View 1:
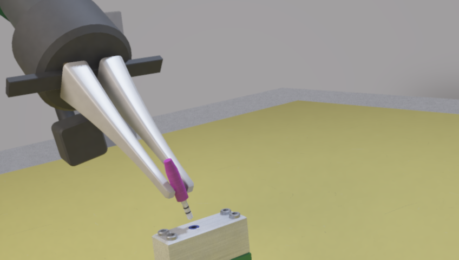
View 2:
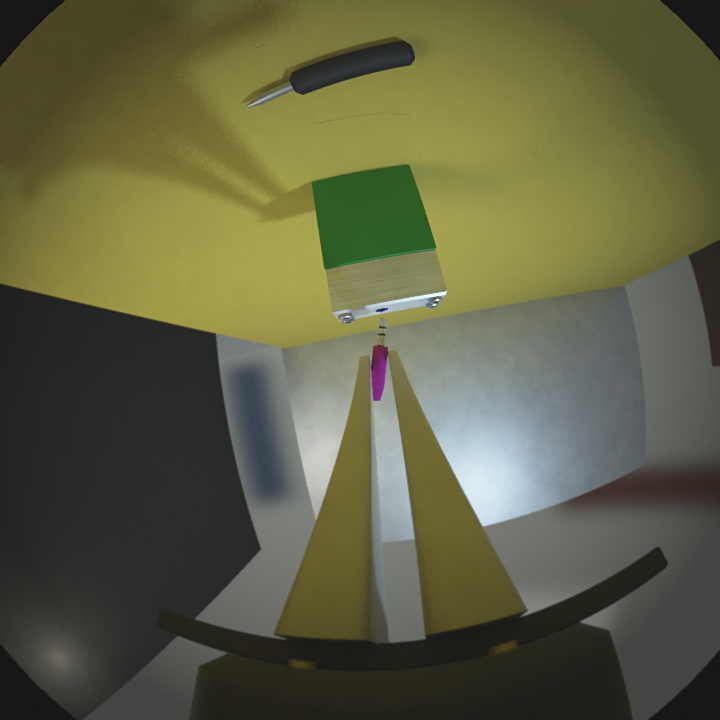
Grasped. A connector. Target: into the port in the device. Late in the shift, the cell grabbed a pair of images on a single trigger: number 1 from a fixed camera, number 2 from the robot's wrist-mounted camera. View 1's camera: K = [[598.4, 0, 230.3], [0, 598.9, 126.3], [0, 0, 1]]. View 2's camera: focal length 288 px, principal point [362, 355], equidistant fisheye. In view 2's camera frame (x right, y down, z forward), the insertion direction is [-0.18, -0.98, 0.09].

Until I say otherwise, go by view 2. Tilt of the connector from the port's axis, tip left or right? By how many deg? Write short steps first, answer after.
Tip at [383, 318]
30 mm back along its center line: [377, 379]
If it were straight, that would be at [394, 378]
The difference has a component of 17.0 px left
At about 2.07 px/mm, that's 17.0 / 2.07 = 8.2 mm
Its back end leans asin(8.2 / 30) = 16° that way, so its tip points right
=> right, 16°
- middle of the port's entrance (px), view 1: [193, 227]
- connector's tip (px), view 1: [190, 218]
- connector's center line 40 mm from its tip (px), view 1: [167, 160]
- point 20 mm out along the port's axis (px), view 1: [190, 195]
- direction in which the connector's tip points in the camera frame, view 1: [0.31, 0.88, 0.35]
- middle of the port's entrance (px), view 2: [381, 309]
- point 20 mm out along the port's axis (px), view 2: [389, 348]
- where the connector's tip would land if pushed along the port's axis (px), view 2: [381, 308]
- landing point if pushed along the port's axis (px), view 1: [191, 226]

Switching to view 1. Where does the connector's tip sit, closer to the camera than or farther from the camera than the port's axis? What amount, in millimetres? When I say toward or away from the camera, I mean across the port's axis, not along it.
farther, 2.1 mm

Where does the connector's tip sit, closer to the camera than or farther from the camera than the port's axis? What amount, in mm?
farther, 2.1 mm
